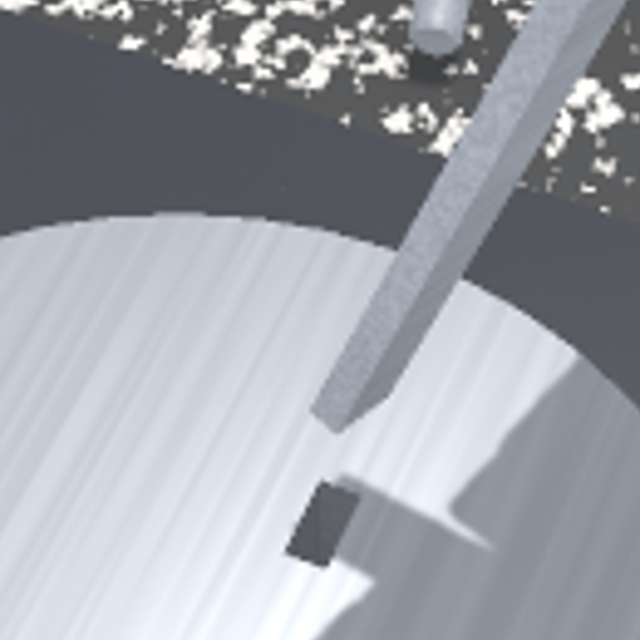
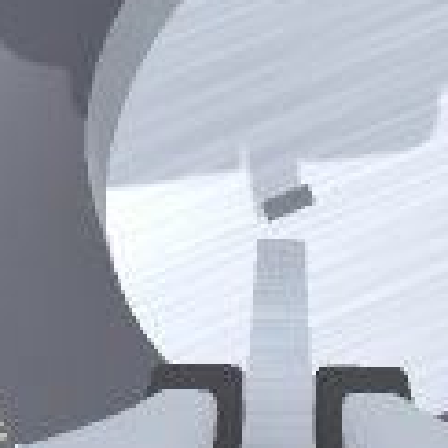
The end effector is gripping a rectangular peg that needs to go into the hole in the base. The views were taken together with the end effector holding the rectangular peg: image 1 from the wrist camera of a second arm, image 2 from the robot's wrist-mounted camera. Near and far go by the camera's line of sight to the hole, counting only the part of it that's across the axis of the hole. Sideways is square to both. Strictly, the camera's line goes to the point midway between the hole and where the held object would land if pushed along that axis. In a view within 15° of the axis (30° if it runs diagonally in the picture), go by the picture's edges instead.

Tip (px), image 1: (348, 405)
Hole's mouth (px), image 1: (323, 524)
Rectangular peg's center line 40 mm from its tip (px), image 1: (562, 34)
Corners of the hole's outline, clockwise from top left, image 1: (320, 479), (362, 495), (326, 569), (283, 553)
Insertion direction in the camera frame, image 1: [-0.02, 0.41, 0.91]
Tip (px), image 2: (281, 248)
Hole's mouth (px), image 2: (288, 202)
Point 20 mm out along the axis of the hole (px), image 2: (327, 265)
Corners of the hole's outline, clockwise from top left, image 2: (261, 202), (308, 182), (315, 203), (268, 222)
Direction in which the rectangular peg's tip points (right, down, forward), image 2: [0.00, -0.29, 0.96]
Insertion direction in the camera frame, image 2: [-0.28, -0.46, 0.84]
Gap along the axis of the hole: 11.5 mm
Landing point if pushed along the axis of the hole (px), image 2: (261, 213)
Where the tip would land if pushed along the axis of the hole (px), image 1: (345, 482)
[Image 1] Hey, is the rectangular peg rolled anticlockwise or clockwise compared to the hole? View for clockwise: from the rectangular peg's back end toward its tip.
Clockwise
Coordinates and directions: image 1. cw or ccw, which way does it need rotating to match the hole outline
ccw
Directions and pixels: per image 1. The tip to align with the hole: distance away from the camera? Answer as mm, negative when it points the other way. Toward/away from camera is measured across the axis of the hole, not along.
-4.3
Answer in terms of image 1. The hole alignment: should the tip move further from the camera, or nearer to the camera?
Nearer
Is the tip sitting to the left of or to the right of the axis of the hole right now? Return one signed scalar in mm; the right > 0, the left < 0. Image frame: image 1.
1.8
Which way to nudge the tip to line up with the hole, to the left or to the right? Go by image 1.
Left
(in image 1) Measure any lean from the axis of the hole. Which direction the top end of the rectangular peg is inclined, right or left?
It is inclined to the right.
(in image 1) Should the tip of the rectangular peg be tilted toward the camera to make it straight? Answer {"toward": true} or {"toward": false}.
{"toward": false}
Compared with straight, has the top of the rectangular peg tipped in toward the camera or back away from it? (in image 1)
It has tipped 6 degrees back away from the camera.
